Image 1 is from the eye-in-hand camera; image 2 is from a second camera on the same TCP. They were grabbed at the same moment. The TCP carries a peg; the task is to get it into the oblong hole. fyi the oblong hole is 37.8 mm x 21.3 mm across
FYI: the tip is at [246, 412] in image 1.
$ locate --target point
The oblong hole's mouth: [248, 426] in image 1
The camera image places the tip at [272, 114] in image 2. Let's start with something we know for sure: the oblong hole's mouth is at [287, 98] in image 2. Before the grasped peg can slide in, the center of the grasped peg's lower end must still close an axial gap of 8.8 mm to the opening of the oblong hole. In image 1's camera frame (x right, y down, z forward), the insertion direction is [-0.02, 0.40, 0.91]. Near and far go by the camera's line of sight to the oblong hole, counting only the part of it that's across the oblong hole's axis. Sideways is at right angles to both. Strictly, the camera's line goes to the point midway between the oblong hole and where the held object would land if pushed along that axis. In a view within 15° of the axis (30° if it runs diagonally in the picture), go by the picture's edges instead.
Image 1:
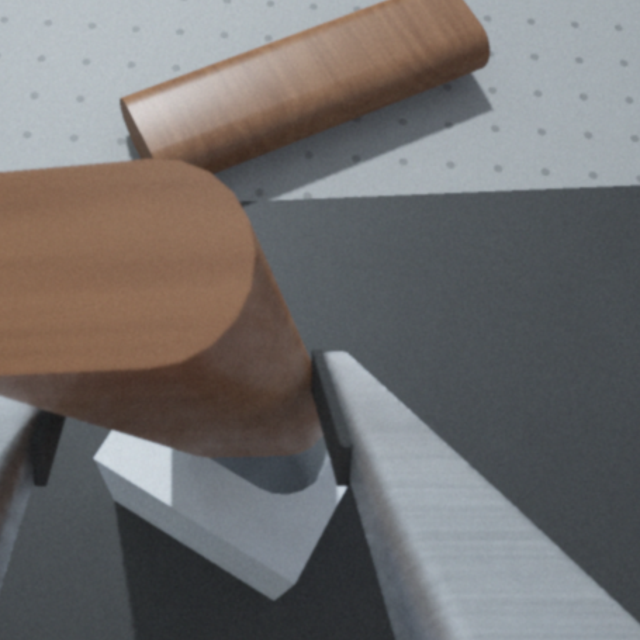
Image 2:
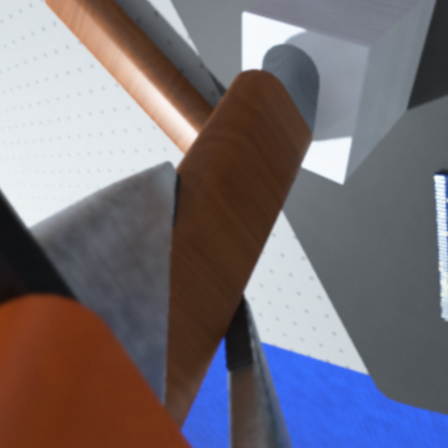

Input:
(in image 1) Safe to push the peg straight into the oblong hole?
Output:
No. Swing the peg's tail end 11° to the right and 9° toward the top of the picture, pivoting on its tip. Twist it 31° clockwise, as seen from its tail end. Then slide it straight in.
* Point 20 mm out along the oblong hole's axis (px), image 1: [254, 401]
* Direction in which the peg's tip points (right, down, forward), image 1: [0.18, 0.25, 0.95]
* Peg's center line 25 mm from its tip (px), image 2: [243, 167]
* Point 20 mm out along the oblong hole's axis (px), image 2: [252, 128]
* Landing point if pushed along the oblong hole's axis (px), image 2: [287, 101]
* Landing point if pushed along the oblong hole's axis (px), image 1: [244, 423]
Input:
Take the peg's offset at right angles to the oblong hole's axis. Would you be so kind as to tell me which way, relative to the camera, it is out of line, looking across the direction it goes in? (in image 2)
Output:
Away from the camera
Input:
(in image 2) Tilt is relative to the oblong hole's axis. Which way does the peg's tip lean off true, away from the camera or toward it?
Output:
Away
